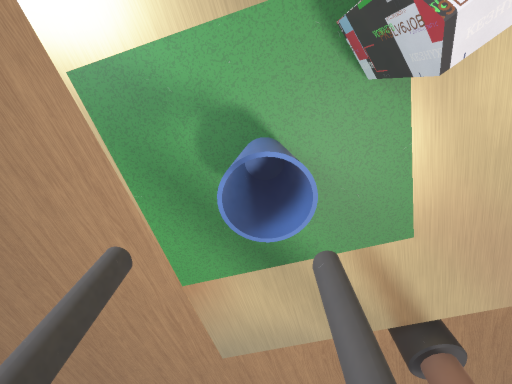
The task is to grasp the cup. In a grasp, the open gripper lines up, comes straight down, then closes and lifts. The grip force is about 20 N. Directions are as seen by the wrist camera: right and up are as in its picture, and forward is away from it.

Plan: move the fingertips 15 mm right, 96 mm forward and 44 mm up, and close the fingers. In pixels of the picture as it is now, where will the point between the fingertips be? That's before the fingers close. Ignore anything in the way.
(255, 177)

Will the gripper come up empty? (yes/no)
yes

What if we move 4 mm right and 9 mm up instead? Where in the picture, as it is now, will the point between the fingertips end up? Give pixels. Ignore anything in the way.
(230, 240)

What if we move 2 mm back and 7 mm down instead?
(221, 275)

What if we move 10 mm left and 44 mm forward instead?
(216, 240)
